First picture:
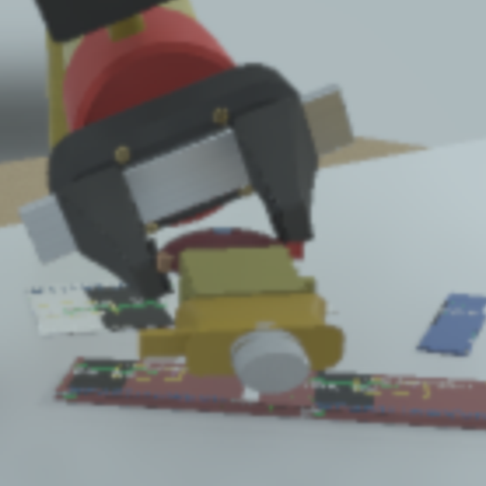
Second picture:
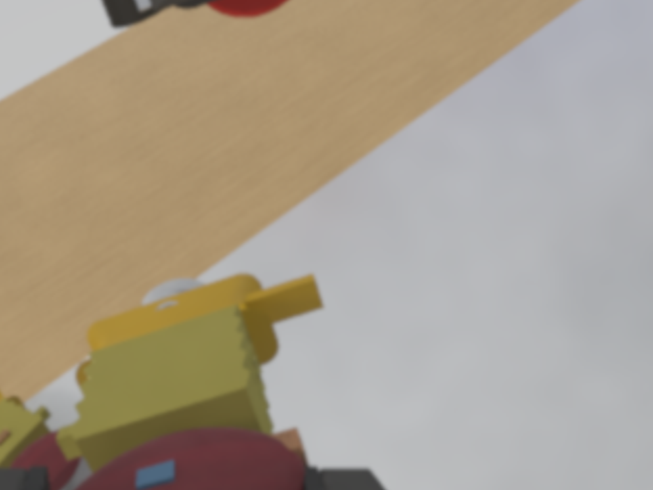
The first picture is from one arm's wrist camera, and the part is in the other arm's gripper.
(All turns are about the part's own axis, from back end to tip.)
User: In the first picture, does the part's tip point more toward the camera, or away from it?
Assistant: toward
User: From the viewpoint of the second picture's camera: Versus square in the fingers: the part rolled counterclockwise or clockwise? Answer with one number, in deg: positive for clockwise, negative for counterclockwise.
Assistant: -20
